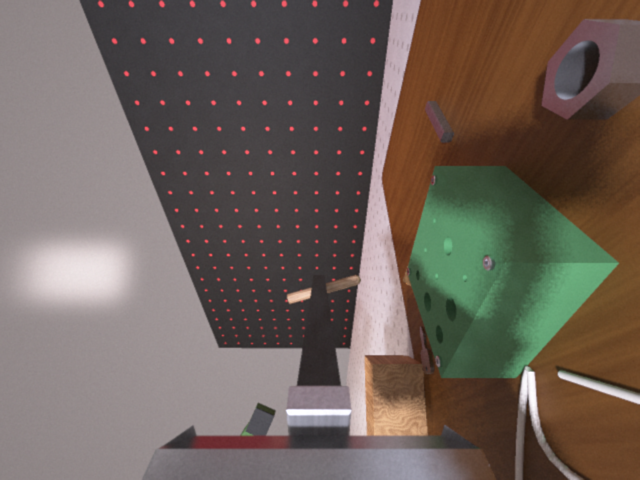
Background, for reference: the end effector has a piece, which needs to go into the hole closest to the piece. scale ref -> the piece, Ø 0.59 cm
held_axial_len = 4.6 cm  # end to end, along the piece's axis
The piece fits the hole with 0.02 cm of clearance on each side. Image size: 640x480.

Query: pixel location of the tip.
(360, 278)

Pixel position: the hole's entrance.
(417, 275)

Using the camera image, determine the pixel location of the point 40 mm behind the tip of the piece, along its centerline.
(297, 296)

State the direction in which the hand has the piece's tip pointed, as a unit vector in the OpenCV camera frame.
[0.96, -0.28, -0.03]

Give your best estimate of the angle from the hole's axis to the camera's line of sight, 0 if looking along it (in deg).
71°

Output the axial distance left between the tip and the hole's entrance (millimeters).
35.0 mm

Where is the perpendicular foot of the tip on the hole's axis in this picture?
(360, 275)

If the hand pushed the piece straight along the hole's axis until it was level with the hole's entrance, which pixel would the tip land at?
(418, 279)

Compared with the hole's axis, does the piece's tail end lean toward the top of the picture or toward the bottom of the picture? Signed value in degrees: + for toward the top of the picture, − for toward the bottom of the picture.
-16
